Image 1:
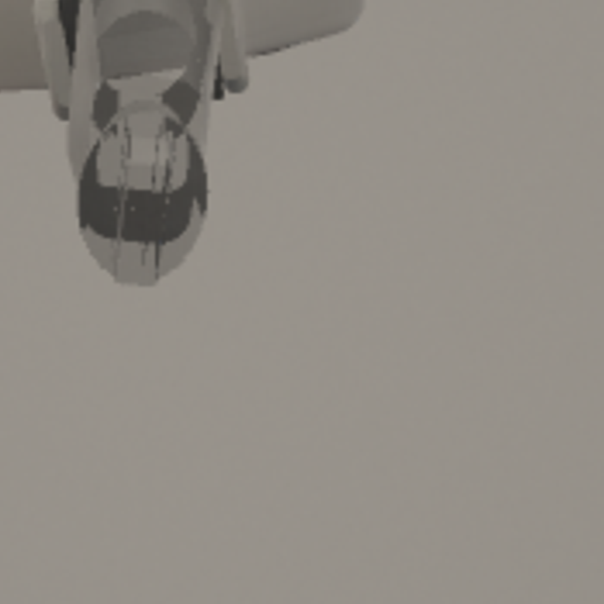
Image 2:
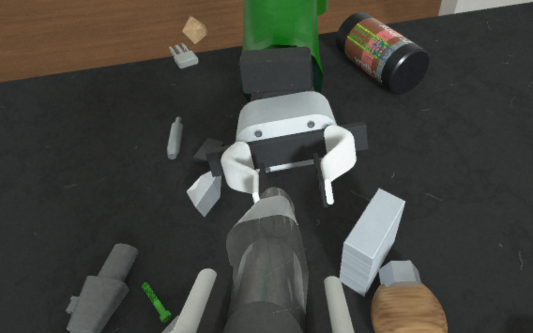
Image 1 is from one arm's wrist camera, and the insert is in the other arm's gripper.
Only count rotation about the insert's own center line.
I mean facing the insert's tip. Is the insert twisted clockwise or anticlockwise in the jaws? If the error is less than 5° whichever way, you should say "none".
clockwise
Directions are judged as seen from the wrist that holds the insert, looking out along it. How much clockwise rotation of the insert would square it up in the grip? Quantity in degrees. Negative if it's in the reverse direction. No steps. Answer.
16
